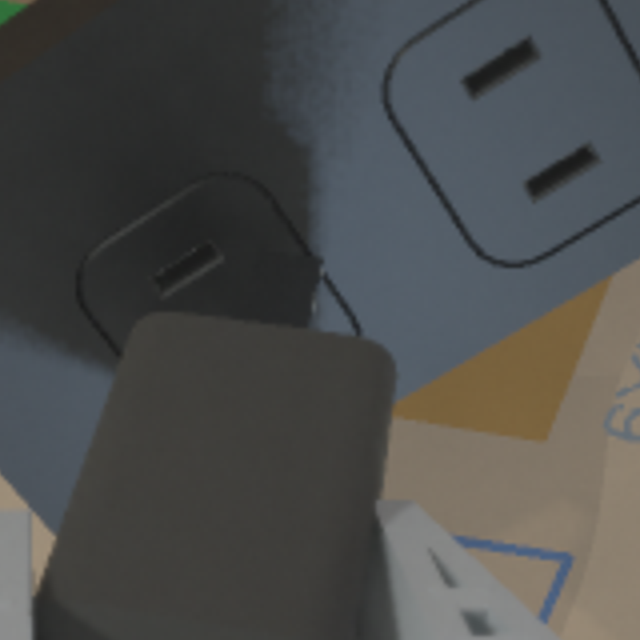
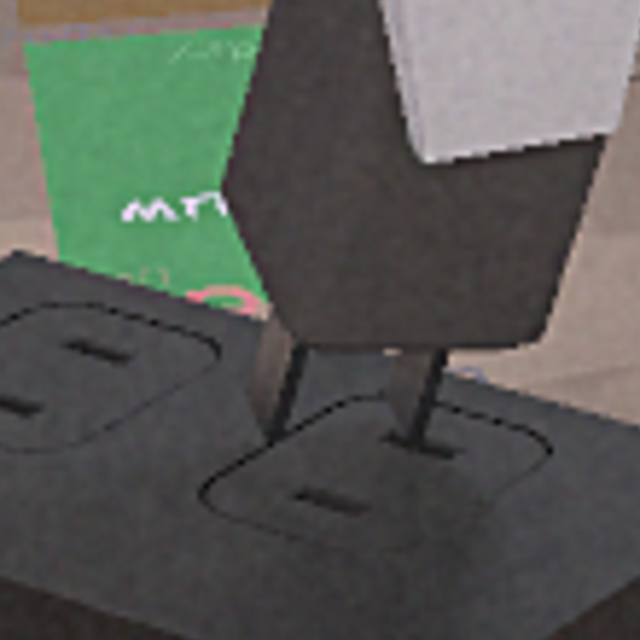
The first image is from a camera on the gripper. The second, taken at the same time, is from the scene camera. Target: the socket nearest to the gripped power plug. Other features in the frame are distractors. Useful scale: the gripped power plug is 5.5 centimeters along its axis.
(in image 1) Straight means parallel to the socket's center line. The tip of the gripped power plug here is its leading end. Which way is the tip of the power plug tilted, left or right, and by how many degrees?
Right, 18 degrees
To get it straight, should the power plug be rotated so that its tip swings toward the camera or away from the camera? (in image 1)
Away from the camera
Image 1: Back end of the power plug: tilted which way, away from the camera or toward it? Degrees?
Away from the camera, 7°
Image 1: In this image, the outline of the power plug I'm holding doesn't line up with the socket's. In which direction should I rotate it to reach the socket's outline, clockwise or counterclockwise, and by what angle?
Counterclockwise, 35°.
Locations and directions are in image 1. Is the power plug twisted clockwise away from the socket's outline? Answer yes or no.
Yes
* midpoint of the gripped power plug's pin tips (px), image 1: (287, 309)
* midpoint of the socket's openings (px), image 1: (221, 315)
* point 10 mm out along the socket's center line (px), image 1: (231, 362)
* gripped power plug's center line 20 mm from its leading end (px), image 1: (253, 442)
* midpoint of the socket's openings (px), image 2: (376, 472)
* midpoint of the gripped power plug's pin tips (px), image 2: (332, 421)
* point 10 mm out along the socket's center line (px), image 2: (371, 364)
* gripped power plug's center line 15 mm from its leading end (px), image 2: (374, 281)
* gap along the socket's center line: 2.2 mm
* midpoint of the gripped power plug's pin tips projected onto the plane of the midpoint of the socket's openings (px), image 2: (333, 445)
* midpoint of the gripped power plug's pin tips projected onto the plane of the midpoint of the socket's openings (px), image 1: (284, 300)
